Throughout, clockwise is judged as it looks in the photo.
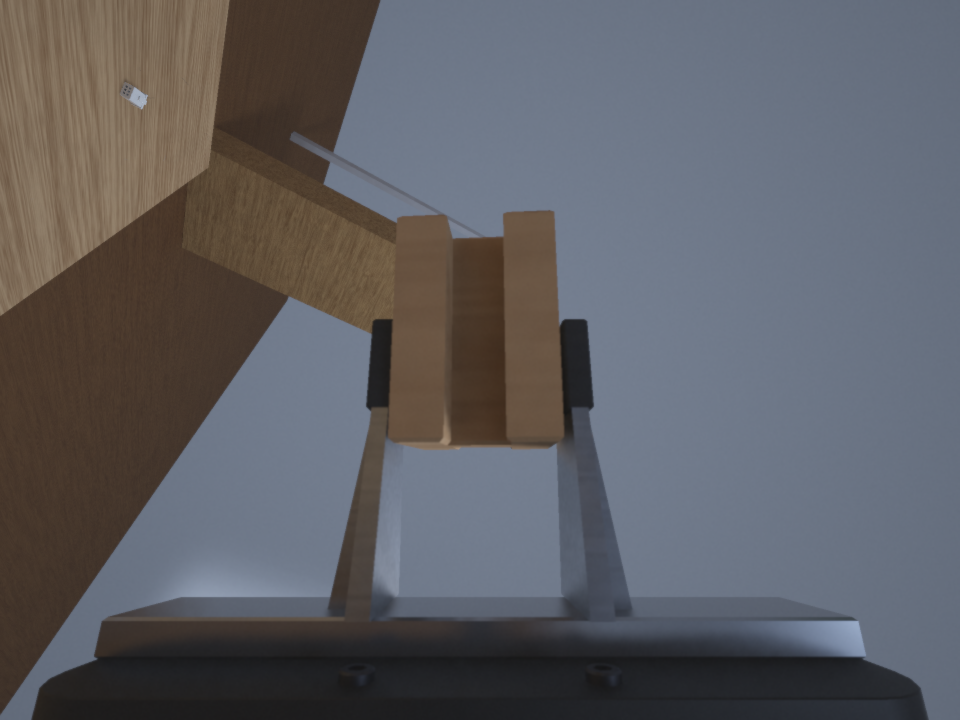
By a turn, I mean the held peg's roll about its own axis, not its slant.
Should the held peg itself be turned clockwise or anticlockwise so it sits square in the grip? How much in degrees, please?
clockwise, 4 degrees
